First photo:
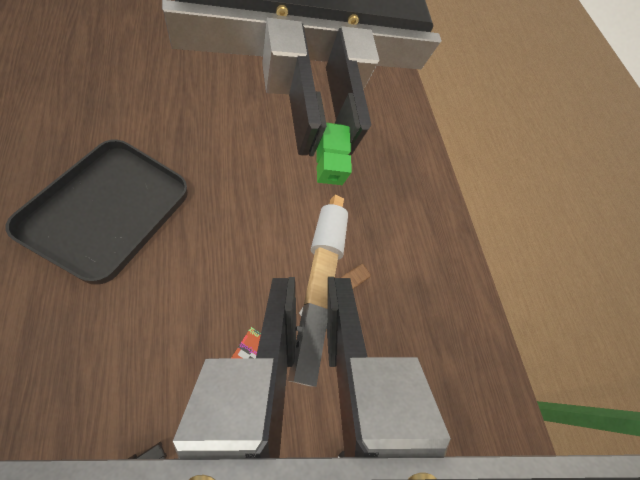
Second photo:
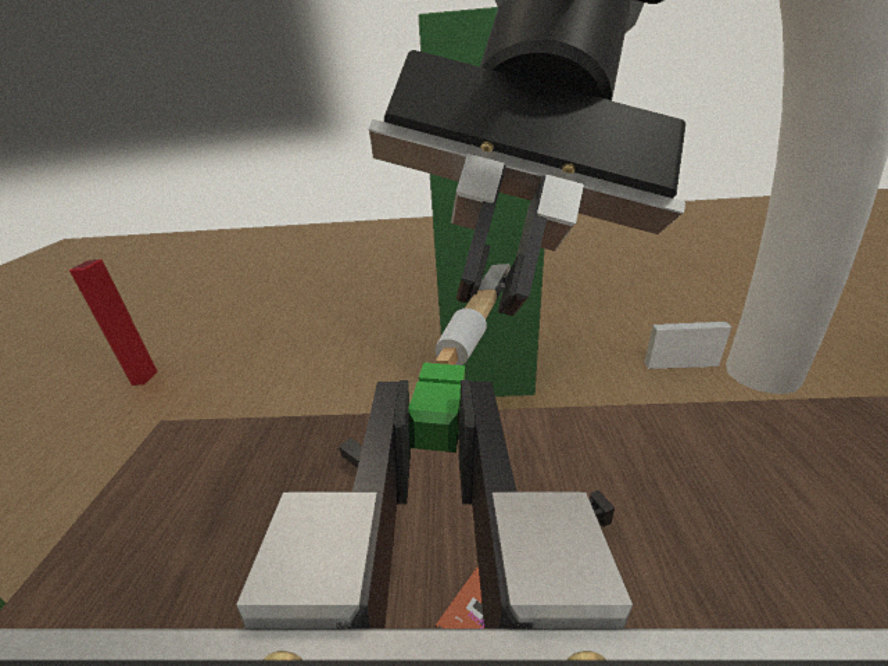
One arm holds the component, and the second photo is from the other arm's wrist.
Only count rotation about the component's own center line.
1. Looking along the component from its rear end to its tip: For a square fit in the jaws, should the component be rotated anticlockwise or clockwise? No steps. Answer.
Anticlockwise
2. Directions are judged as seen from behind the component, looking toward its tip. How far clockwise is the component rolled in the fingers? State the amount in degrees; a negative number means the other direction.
+26
